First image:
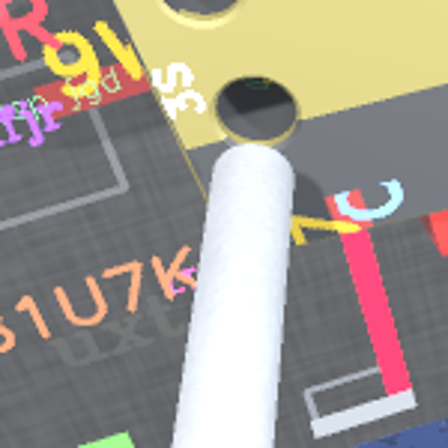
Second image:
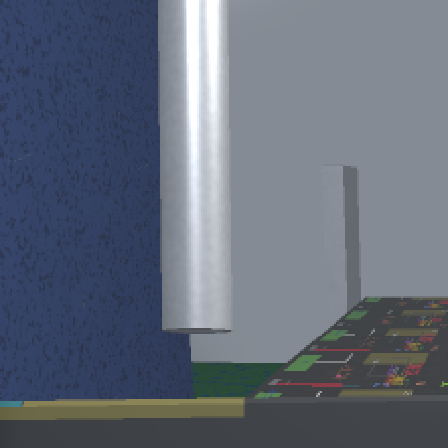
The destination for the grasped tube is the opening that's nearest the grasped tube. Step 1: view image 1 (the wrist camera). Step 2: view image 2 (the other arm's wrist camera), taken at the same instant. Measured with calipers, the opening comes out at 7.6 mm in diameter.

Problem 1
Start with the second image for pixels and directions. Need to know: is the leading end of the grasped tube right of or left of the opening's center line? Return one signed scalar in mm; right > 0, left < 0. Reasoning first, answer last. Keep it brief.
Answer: Tip at [197, 330], opening at [212, 400]
Gap along the axis ≈ 7.6 mm
Pushed straight in, it lands at [198, 401]
Its miss has a component of 14.2 px left
Scale that way ≈ 9.6 px/mm
Offset = 14.2 / 9.6 = 1.5 mm
Answer: -1.5
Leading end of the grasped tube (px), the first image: [253, 177]
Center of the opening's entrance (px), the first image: [255, 116]
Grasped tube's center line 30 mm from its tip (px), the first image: [227, 410]
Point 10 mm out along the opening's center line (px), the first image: [248, 178]
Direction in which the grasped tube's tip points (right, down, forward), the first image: [-0.04, -0.70, 0.71]
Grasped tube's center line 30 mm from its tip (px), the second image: [193, 52]
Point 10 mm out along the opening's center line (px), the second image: [211, 307]
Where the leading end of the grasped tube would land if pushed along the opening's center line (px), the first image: [258, 130]
